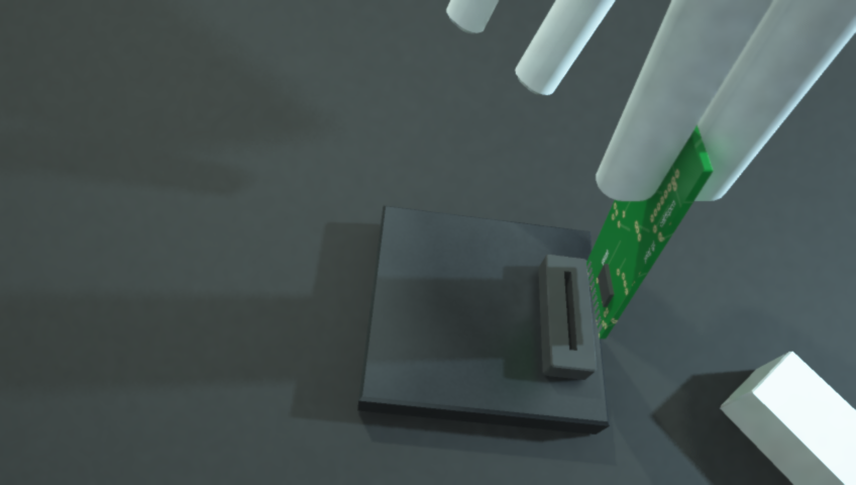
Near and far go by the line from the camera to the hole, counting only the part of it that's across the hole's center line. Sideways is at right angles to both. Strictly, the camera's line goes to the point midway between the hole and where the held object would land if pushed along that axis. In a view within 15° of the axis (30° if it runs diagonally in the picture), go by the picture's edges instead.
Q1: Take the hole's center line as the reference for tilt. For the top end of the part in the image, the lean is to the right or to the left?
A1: left
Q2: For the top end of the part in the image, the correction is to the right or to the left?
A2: right
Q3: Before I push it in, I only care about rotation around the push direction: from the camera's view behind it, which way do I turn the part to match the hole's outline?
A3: Clockwise
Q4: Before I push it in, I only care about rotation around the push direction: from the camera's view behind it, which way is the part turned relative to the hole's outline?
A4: Counterclockwise
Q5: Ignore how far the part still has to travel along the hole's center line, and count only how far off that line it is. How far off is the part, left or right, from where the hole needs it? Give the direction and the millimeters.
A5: 3.3 mm right
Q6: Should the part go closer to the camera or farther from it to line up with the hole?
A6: Closer
